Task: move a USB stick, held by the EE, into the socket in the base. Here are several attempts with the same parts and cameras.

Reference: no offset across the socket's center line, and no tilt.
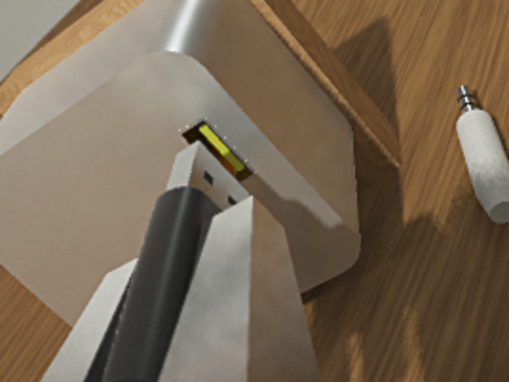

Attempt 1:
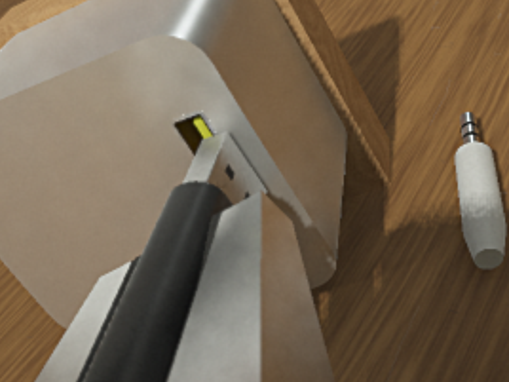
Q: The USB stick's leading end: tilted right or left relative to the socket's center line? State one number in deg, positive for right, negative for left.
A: 2.7
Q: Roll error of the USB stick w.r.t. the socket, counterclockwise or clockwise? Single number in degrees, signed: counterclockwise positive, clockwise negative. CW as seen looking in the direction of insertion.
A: 0.8
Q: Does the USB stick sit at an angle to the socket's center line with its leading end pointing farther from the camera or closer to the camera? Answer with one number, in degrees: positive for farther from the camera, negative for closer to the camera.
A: -2.6
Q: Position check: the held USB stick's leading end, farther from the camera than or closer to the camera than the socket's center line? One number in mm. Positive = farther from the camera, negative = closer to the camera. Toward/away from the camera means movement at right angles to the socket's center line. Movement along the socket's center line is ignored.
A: 0.8
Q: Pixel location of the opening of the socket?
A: (207, 150)

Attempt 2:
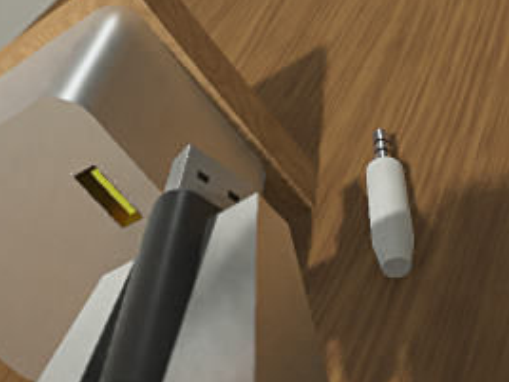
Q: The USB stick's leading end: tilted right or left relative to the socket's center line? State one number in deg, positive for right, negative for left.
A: 0.0
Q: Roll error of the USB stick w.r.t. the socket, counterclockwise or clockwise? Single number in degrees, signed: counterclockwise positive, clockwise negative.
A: 16.9
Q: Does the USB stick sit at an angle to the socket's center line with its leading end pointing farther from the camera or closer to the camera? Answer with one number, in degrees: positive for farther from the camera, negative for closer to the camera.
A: 0.0
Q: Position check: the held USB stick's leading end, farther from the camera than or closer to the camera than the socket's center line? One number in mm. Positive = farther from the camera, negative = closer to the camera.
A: -12.4
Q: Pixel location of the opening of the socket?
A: (108, 197)

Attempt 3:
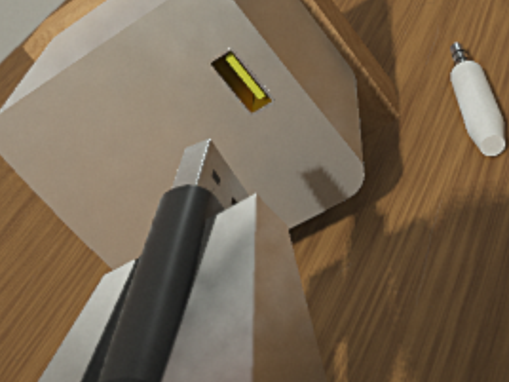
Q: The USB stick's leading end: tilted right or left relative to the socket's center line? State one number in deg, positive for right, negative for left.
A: 1.8
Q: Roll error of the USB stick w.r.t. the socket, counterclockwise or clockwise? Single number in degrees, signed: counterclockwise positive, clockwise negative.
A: -7.1
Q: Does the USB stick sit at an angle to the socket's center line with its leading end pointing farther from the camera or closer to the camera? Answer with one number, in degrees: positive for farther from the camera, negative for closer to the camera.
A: -0.9
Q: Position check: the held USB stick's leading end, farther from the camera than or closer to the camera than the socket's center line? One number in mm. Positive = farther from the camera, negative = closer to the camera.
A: 2.6
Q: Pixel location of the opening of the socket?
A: (241, 82)

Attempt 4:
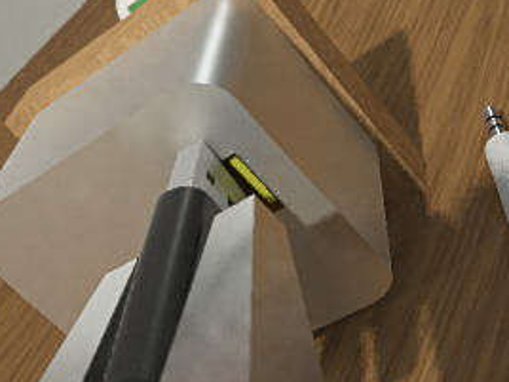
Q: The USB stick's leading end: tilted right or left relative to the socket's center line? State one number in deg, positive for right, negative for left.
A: 0.0
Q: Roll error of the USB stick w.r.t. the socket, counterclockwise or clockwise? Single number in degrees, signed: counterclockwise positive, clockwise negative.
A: -5.4
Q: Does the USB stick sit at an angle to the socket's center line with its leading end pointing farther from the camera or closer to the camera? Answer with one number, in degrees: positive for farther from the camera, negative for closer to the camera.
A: 0.0
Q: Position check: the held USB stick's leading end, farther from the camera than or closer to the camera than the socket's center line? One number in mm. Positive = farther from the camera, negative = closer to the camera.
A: -1.3
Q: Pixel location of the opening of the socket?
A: (248, 186)
